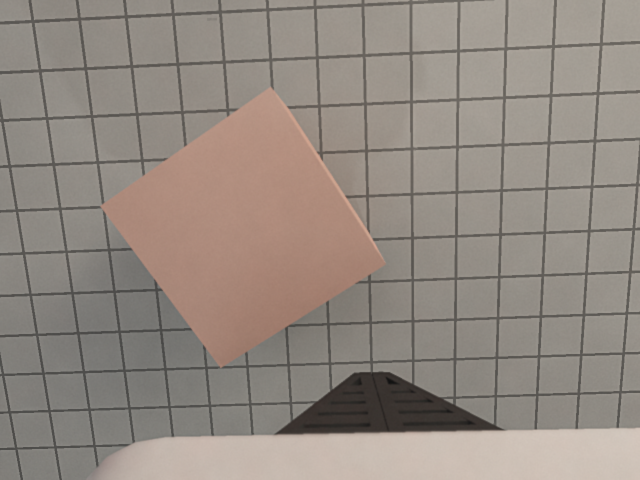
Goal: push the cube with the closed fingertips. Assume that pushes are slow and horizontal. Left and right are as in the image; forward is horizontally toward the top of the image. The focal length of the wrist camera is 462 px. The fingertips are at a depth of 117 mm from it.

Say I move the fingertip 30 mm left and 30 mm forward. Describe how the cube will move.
It slides, and turns clockwise by about 30° (seen from above).

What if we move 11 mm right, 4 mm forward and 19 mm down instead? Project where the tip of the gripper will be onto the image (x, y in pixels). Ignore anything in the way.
(404, 352)

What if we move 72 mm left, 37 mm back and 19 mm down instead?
(128, 475)
